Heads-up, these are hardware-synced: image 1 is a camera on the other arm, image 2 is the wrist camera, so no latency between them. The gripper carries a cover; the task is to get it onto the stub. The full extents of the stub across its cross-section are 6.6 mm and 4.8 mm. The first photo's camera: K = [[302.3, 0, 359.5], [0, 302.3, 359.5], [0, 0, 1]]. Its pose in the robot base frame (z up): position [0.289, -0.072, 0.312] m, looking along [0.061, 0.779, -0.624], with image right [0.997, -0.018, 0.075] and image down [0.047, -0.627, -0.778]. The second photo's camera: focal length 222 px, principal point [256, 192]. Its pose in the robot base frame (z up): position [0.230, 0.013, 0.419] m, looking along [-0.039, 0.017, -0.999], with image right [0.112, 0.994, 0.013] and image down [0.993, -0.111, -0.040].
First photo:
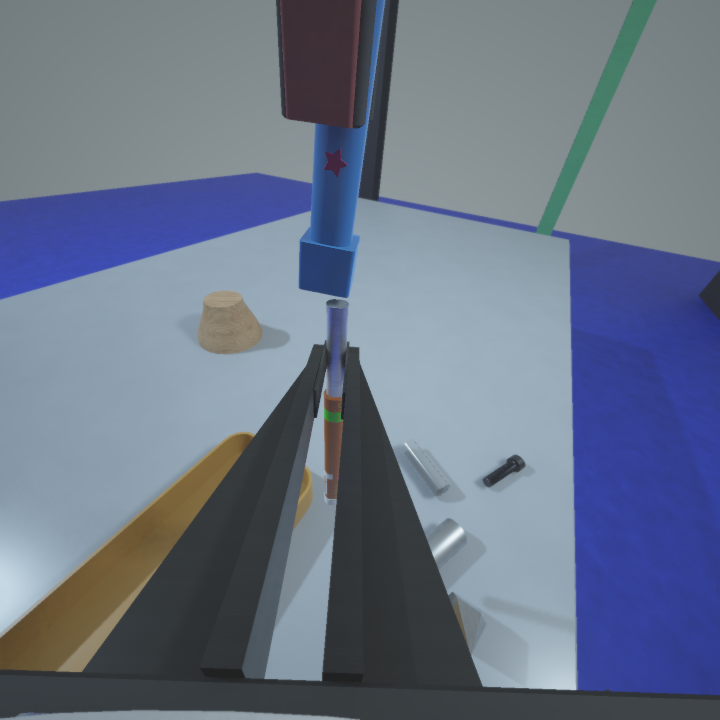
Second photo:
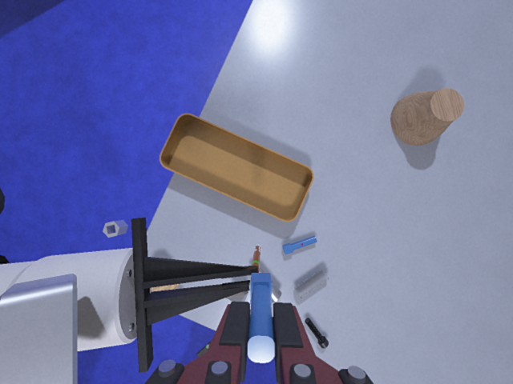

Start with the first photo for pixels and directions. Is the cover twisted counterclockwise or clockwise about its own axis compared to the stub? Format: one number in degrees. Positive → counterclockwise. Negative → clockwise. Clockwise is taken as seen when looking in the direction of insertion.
-5

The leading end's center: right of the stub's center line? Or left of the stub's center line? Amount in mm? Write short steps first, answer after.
Leading end at [327, 284], stub at [337, 303]
Gap along the axis ≈ 3.0 mm
Pushed straight on, it lands at [327, 293]
Its miss has a component of 10.6 px left
Scale that way ≈ 3.4 px/mm
Offset = 10.6 / 3.4 = 3.1 mm
Final answer: left, 3.1 mm

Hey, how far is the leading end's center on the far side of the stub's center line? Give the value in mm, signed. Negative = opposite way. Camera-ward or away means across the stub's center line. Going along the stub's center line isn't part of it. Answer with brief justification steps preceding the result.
The first photo: leading end at [327, 284], stub at [337, 303]
The second photo: leading end at [261, 283], stub at [253, 287]
Let g be the gap along the axis, d the offset away from the first photo's camera, and s the offset to the right in the first photo
s ≈ -3.1 mm
In the first photo it looks 5.5 mm out along the axis: 0.86 g + 0.51 d + 0.01 s = 5.5
In the second photo it looks 4.8 mm across the axis (right is positive): 0.96 d + 0.27 s = 4.8
Solving: g = 2.9 mm, d = 5.9 mm
Final answer: 5.9

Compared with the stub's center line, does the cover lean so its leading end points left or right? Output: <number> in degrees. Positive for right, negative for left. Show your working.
Leading end at [327, 284]
30 mm back along its center line: [338, 166]
If it were straight, that would be at [327, 165]
The difference has a component of 11.0 px right
At about 4.35 px/mm, that's 11.0 / 4.35 = 2.5 mm
Its tail end leans asin(2.5 / 30) = 5° that way, so its leading end points left
Final answer: -5
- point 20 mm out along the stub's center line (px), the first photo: [339, 232]
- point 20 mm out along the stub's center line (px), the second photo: [251, 301]
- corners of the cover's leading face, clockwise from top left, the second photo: [251, 272], [270, 272], [270, 294], [251, 294]
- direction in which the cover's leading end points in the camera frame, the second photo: [0.02, -0.04, 1.00]
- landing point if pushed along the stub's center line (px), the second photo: [261, 281]

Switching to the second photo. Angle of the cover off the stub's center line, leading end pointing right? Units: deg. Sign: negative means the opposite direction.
-1
